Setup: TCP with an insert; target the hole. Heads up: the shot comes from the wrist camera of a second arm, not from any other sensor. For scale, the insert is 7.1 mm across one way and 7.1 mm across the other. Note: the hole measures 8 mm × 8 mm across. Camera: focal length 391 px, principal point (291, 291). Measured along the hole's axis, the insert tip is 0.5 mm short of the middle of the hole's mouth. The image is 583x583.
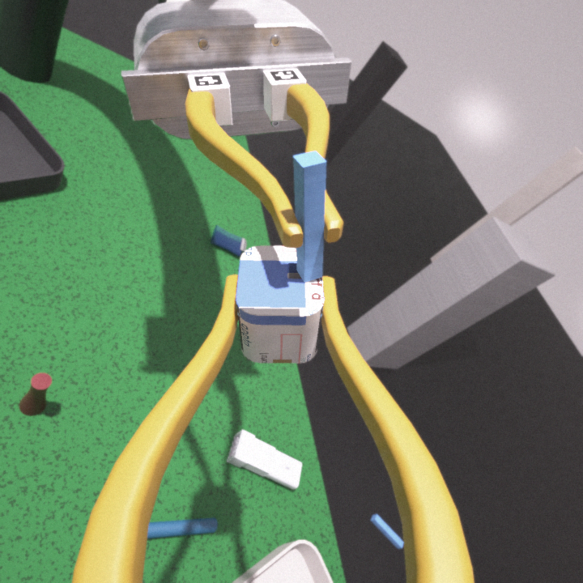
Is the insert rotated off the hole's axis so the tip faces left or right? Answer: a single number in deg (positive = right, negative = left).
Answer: 4

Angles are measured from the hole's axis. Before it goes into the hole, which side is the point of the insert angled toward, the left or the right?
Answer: It's angled toward the right.

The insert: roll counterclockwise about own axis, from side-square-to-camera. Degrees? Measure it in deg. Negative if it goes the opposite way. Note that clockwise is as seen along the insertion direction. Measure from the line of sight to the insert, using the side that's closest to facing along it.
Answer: 24

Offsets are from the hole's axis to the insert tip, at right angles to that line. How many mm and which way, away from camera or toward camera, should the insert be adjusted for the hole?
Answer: 1.3 mm away from the camera.

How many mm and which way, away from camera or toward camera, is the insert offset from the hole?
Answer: 1.3 mm toward the camera.

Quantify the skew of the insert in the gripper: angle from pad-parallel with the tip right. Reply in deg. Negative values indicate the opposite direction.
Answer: 3

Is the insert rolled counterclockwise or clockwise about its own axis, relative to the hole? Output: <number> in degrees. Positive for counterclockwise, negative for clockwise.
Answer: 22

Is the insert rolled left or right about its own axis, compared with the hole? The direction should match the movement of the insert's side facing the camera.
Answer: right

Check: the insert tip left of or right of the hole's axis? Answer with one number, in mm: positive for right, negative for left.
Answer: 4.0

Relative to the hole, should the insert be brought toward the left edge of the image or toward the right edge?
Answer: It should be brought toward the left edge.
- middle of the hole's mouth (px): (298, 270)
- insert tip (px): (309, 273)
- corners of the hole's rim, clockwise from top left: (287, 262), (309, 263), (310, 279), (287, 278)
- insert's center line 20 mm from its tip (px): (309, 227)
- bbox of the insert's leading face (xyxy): [296, 264, 322, 282]
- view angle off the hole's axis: 45°
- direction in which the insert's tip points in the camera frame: [0.03, 0.69, 0.72]
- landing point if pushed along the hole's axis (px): (309, 274)
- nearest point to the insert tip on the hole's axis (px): (298, 269)
